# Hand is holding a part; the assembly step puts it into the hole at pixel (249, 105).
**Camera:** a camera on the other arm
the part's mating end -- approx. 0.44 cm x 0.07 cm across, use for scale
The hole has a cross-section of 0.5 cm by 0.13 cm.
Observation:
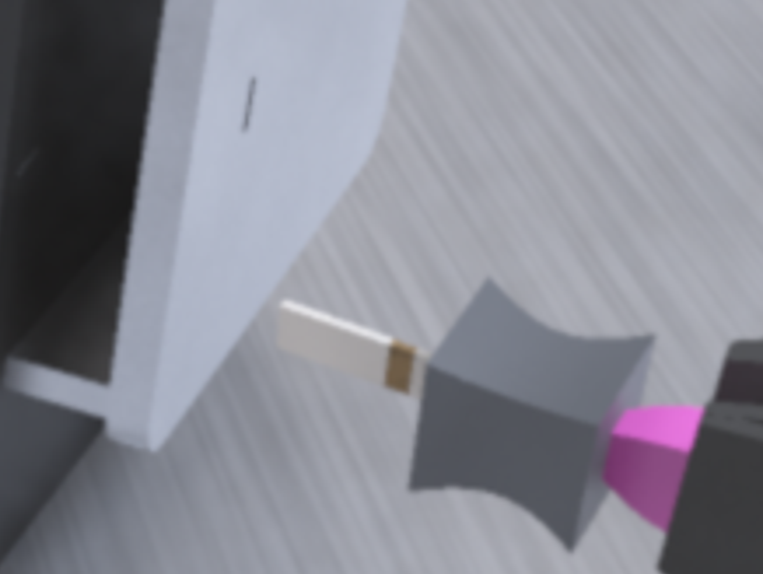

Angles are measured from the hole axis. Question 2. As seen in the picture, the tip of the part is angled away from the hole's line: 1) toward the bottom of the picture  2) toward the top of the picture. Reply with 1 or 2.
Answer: 2
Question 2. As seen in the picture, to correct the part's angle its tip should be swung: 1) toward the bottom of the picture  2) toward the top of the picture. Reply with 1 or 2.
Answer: 1
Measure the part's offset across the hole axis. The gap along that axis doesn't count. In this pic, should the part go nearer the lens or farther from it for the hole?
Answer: Farther
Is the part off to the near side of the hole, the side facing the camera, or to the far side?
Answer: near
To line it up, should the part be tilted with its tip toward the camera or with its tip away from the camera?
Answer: Tilt it 6° with its tip toward the camera.
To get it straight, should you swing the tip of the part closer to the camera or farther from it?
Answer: closer
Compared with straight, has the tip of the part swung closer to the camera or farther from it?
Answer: farther
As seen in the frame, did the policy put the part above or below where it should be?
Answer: Below
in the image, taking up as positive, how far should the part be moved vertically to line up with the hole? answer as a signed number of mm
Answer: +16.3 mm
